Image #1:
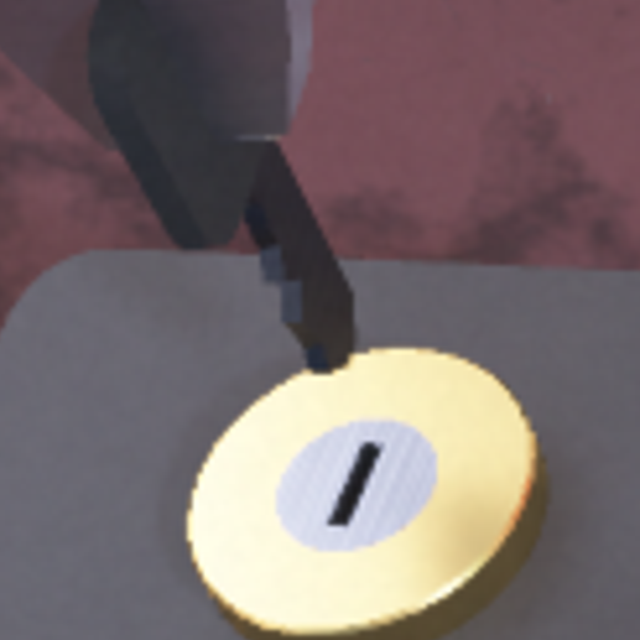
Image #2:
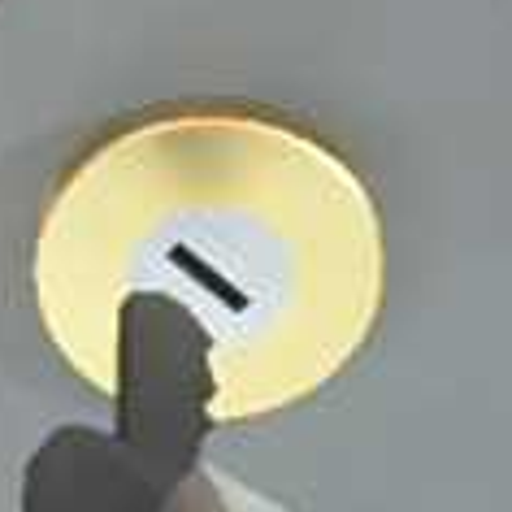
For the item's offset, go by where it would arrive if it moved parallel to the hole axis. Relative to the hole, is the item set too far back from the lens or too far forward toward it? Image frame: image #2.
Too far forward toward the lens, 4.1 mm.
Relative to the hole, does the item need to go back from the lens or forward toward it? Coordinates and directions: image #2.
Back from the lens, 4.1 mm.
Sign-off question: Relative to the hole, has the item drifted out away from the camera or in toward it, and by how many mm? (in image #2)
In toward the camera, 4.1 mm
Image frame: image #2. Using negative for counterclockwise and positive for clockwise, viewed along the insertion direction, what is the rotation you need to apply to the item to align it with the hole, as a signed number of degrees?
+8°
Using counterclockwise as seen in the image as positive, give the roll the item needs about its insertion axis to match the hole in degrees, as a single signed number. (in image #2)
-8
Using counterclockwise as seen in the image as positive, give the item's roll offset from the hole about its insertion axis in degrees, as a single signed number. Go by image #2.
8
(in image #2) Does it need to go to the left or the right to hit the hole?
right
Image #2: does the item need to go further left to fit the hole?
no
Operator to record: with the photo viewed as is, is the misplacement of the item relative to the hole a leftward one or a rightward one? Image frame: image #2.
Leftward
